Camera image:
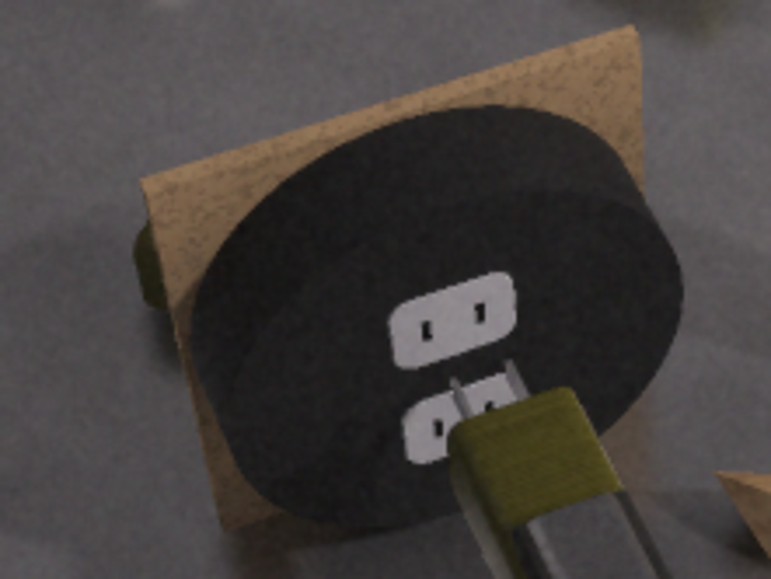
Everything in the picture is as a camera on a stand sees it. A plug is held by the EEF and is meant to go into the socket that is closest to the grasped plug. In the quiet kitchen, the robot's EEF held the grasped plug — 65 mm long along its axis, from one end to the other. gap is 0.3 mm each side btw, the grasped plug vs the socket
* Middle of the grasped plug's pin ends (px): (480, 377)
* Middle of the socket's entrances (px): (453, 322)
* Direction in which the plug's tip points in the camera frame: [-0.41, -0.75, 0.52]
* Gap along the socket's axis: 0.017 m
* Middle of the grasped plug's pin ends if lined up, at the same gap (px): (480, 376)
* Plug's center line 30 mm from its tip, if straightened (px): (532, 479)
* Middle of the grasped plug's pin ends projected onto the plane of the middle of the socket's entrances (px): (453, 323)
